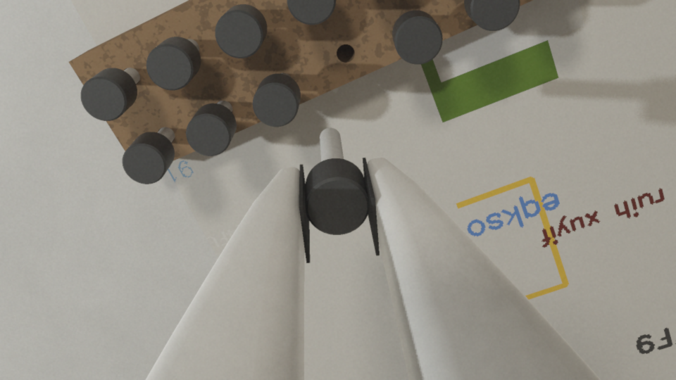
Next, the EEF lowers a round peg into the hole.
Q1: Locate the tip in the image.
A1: (330, 137)

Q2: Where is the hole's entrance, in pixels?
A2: (345, 53)

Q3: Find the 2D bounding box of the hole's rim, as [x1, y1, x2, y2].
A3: [336, 44, 354, 62]

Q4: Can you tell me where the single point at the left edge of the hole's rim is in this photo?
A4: (336, 53)

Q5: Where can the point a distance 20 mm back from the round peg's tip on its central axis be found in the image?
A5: (333, 167)

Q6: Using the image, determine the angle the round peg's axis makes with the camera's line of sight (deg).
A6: 20°

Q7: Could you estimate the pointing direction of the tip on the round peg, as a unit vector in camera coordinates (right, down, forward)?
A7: [-0.05, -0.41, 0.91]

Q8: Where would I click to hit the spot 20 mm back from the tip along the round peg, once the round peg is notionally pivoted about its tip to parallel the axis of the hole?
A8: (327, 167)

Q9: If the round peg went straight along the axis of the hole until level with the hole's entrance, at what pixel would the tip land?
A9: (333, 92)

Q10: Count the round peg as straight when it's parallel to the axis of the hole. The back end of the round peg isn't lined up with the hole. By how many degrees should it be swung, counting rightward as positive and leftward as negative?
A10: -3°

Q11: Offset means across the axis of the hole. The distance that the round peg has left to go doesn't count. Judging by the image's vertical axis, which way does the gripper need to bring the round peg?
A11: Up

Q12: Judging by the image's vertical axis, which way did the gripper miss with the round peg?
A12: Down
